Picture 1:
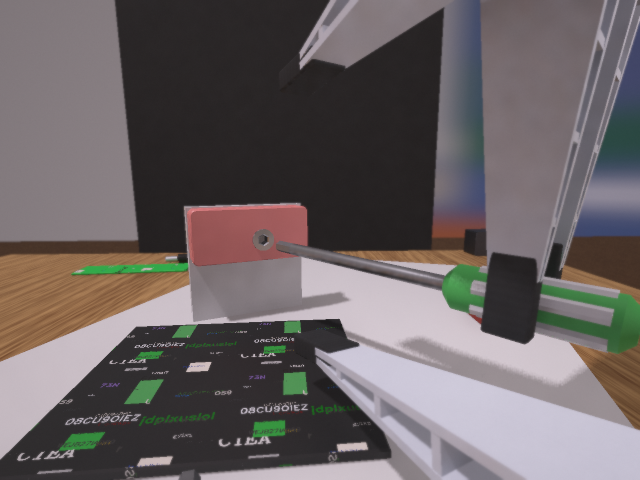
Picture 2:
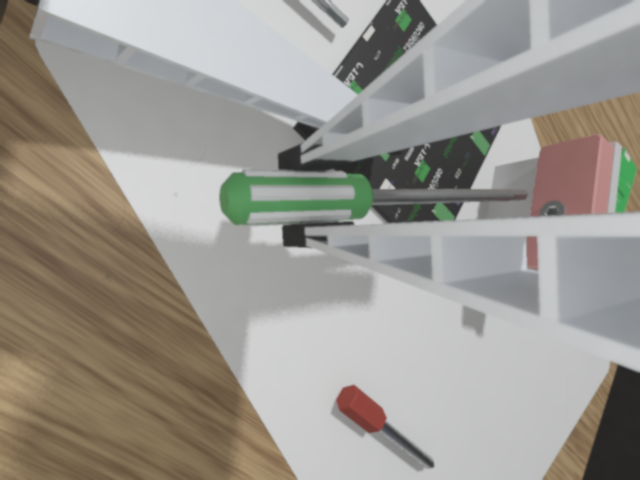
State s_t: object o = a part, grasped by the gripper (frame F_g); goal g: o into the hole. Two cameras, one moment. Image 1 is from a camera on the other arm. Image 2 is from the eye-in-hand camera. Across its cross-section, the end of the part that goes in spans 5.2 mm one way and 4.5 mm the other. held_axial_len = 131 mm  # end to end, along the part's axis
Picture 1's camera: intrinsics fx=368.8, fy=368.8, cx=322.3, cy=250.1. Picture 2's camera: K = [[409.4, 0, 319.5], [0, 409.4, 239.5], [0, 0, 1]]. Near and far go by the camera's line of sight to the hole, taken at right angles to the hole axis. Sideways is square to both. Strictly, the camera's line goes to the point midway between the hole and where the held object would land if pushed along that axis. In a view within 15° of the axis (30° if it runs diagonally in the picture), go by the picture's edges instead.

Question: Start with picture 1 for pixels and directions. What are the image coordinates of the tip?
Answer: (279, 245)

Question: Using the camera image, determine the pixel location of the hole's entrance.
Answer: (263, 240)

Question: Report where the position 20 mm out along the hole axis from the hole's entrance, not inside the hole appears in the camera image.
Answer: (275, 245)

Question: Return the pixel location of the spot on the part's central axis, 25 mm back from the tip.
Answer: (316, 254)

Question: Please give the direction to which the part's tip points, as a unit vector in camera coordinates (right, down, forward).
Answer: [-0.72, -0.15, 0.68]

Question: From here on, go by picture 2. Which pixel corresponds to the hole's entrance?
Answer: (551, 212)

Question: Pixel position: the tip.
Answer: (522, 194)

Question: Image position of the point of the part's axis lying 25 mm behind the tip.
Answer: (484, 195)

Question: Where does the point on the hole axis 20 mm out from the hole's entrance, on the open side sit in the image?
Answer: (526, 197)

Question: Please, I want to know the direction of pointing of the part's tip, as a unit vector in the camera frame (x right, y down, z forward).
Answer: [0.86, -0.06, 0.51]

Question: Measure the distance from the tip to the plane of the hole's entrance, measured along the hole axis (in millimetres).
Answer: 23.9

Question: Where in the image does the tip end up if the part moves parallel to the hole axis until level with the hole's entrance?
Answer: (552, 212)

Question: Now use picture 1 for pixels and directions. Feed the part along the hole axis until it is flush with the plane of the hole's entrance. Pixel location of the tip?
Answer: (264, 238)

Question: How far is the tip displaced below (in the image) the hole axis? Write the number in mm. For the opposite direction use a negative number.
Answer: -0.7

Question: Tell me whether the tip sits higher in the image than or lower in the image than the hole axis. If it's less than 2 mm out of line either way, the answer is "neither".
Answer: neither

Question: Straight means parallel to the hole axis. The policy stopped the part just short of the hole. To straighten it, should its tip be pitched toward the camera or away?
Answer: Its tip should be pitched away from the camera.

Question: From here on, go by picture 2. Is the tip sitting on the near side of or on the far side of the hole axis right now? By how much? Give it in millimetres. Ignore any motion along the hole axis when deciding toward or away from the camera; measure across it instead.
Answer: 0.7 mm to the near side
